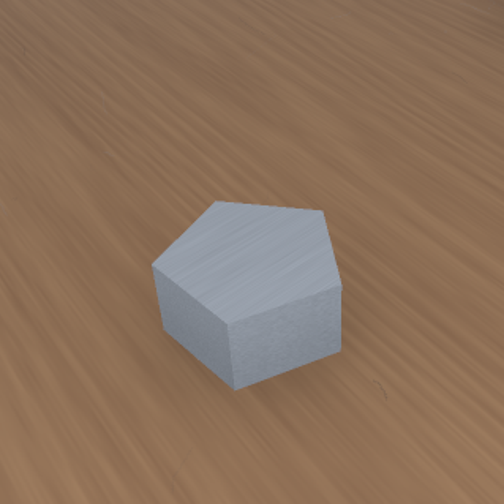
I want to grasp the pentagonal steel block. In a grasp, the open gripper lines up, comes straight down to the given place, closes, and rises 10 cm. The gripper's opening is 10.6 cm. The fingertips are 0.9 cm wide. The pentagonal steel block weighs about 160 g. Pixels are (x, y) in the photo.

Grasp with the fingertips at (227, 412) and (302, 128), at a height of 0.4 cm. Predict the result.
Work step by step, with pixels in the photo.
Way in: clear.
The fingers overlap it by 1.6 cm from their tips.
Width at the pads: 3.8 cm
Once gripped, the pads press on it head-on.
Weight: about 160 g
Center of mass: (254, 287), 0.2 cm horizontally from the middle of where it's gripped
The pads can hold that.
Answer: It's held firmly, and lifts cleanly.
